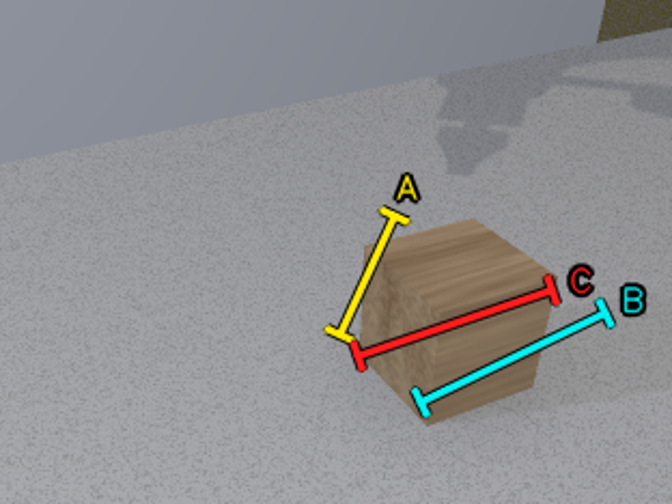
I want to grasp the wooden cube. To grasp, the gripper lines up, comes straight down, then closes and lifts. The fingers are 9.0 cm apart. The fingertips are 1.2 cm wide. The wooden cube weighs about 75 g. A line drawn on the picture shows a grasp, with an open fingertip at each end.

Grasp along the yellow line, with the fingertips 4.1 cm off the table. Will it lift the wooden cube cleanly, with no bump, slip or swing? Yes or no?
No
